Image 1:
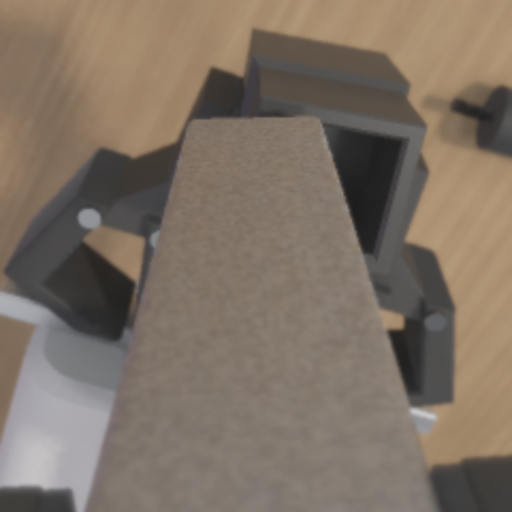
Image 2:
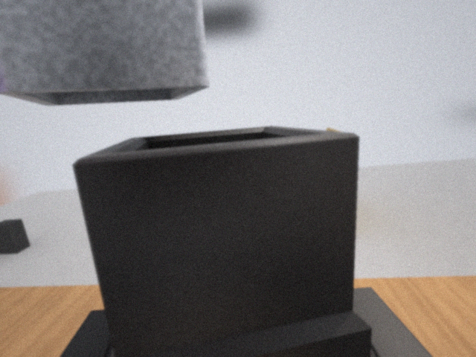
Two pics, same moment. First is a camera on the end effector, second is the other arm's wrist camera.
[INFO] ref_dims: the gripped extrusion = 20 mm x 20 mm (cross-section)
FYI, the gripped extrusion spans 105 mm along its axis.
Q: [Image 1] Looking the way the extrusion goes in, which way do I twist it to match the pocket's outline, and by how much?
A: Clockwise, 12.2°
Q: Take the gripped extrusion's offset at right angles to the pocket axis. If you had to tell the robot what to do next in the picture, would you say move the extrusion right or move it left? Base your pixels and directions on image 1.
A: I'd say move it right.
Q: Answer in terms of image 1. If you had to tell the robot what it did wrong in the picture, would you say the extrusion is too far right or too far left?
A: I'd say it's too far left.
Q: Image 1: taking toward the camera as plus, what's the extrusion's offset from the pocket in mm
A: +5.5 mm
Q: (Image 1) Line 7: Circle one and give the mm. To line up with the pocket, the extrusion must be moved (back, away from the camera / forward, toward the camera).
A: Back, away from the camera, 5.5 mm
